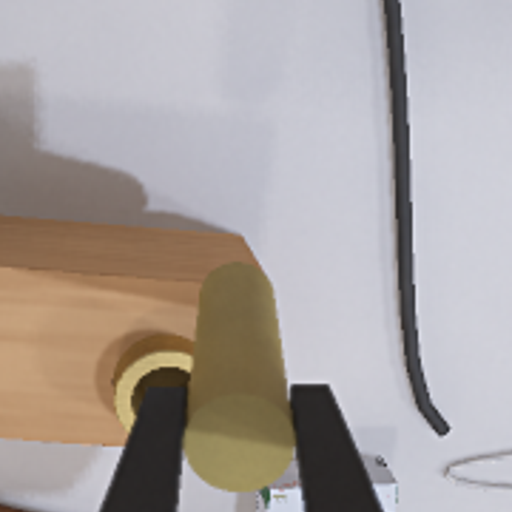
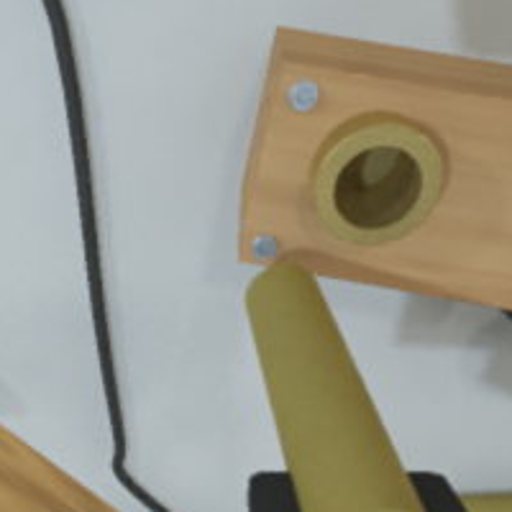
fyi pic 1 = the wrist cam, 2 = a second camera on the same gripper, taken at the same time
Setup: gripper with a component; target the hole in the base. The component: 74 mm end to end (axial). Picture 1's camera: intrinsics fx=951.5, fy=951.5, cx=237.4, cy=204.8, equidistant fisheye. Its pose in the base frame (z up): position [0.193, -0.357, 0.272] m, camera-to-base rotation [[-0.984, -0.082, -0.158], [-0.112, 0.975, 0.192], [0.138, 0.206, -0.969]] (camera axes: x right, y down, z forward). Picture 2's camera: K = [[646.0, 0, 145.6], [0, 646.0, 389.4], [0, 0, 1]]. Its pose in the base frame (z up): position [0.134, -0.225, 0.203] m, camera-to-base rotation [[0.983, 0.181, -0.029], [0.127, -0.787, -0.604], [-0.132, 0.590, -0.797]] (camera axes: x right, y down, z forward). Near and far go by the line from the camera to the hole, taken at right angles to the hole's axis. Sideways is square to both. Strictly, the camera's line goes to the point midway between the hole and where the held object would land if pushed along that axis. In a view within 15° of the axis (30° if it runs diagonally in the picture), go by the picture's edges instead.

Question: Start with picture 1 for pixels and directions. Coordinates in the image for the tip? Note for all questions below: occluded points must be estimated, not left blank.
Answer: [237, 298]

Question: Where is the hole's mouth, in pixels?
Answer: [168, 400]

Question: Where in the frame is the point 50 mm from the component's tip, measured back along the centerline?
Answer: [238, 384]

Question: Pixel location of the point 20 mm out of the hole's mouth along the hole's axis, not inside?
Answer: [174, 437]

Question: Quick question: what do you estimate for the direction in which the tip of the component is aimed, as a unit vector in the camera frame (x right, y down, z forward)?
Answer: [-0.01, -0.21, 0.98]

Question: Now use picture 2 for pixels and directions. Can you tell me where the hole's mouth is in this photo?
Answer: [377, 189]

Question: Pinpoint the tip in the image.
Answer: [281, 297]

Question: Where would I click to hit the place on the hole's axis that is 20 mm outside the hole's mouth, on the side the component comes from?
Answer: [393, 226]

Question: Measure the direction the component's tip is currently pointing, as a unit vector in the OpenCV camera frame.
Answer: [0.00, -0.59, 0.80]

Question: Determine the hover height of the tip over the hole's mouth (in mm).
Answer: 2.2 mm

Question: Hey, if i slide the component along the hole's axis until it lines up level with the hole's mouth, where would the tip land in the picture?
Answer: [281, 293]

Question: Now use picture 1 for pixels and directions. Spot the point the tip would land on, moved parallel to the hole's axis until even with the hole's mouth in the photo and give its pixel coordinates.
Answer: [235, 295]

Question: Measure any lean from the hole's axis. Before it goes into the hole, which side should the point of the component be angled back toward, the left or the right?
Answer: It should be angled back toward the left.

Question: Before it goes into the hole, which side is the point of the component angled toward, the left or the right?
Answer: It's angled toward the right.

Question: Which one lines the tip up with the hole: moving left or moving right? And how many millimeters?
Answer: left, 22.1 mm

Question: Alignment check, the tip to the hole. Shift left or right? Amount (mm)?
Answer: left, 22.1 mm

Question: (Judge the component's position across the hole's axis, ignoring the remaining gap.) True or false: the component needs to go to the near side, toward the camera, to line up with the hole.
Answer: False

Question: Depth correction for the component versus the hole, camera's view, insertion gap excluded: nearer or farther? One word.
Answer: farther
